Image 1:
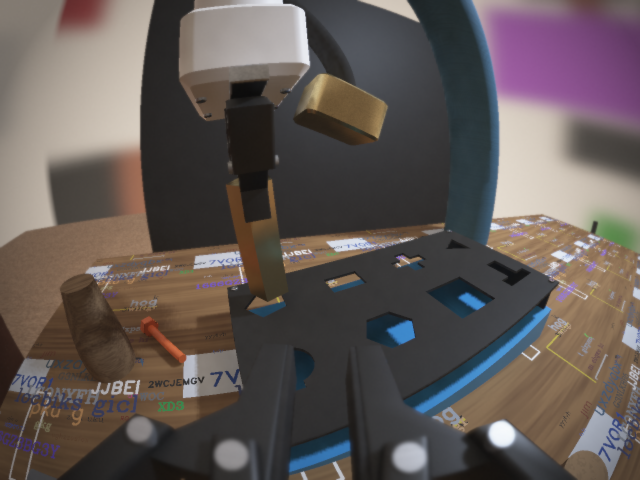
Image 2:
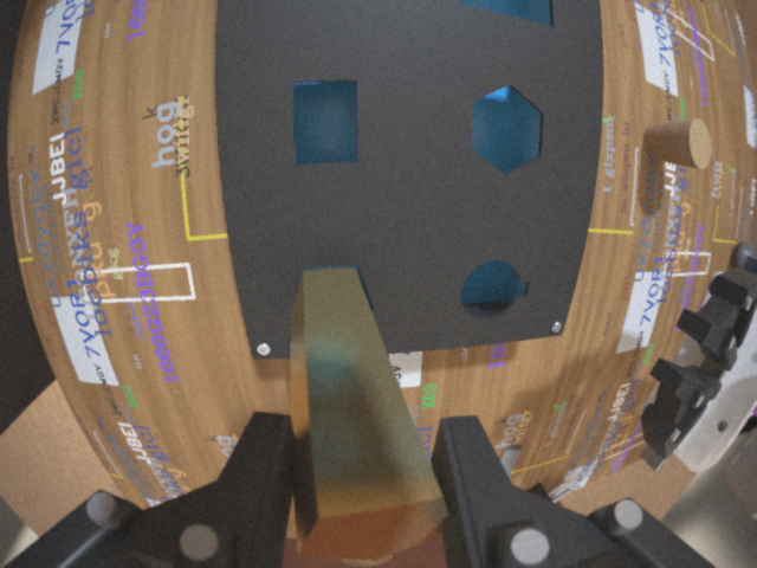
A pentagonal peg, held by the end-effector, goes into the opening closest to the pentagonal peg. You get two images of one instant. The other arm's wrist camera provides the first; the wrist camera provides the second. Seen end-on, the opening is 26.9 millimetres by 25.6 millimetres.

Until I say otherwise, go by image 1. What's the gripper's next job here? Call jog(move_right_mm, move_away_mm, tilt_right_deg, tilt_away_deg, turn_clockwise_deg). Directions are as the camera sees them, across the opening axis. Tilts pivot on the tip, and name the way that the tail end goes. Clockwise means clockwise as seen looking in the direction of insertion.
jog(-4.5, -0.6, 0, 6, -2)
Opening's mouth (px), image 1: [266, 303]
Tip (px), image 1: [270, 288]
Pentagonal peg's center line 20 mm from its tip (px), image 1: [264, 261]
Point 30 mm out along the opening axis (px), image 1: [256, 260]
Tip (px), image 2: [330, 300]
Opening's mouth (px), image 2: [332, 299]
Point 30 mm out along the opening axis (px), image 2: [331, 357]
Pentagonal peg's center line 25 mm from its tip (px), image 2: [339, 354]
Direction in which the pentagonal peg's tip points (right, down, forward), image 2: [-0.21, -0.43, 0.88]
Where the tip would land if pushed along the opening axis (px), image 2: [331, 286]
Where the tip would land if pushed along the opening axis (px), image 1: [272, 301]
